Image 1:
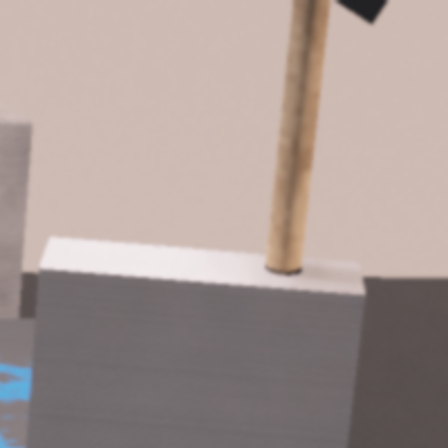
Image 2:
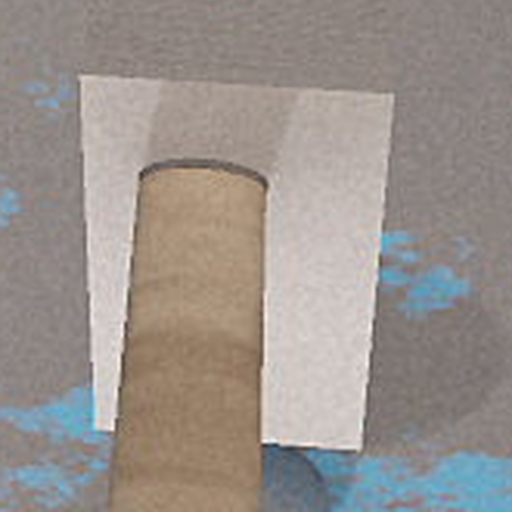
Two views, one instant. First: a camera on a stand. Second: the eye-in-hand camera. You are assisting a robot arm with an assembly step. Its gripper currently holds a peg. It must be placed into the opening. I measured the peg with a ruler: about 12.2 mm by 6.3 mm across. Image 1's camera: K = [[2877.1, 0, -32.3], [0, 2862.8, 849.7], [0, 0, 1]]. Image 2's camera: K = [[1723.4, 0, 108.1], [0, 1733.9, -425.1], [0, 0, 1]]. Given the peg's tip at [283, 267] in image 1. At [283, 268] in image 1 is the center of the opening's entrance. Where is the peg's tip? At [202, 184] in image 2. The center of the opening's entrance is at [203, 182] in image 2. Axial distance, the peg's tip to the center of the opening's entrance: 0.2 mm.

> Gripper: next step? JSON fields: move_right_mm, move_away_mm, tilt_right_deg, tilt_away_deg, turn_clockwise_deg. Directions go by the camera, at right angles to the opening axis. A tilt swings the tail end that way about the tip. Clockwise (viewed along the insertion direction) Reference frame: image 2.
{"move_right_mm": 0.1, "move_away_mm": -0.1, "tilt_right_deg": 0, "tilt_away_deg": 0, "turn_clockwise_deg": 0}
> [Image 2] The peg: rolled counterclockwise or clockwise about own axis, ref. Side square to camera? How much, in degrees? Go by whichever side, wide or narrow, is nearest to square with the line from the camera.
2° counterclockwise
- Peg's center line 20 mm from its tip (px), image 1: [295, 151]
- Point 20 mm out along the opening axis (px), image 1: [295, 152]
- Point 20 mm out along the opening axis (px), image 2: [191, 375]
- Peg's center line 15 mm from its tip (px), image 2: [194, 325]
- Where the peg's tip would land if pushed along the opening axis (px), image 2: [202, 182]
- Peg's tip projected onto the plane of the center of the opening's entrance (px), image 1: [282, 268]
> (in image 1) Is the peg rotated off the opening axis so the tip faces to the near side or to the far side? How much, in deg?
0°
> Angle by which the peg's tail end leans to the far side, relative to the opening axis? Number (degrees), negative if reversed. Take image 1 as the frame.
0
